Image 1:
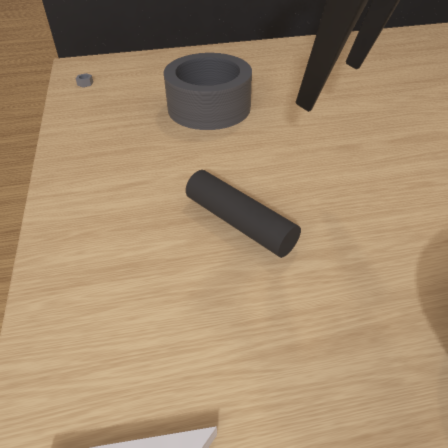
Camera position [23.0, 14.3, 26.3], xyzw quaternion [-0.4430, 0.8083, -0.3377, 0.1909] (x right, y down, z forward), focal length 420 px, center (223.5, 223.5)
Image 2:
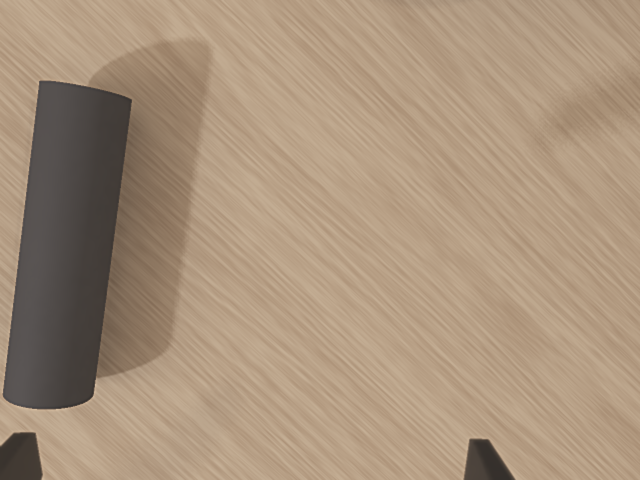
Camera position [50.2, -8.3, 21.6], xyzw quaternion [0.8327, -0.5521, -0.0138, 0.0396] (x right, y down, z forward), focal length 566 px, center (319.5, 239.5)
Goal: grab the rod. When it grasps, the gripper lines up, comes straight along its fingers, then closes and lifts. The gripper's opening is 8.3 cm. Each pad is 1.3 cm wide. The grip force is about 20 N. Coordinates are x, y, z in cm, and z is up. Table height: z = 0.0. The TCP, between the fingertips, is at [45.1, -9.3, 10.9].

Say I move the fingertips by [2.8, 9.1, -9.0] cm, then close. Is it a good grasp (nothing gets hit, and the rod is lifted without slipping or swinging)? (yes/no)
yes

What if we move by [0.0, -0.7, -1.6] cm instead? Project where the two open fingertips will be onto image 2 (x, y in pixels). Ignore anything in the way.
[102, 433] and [474, 438]
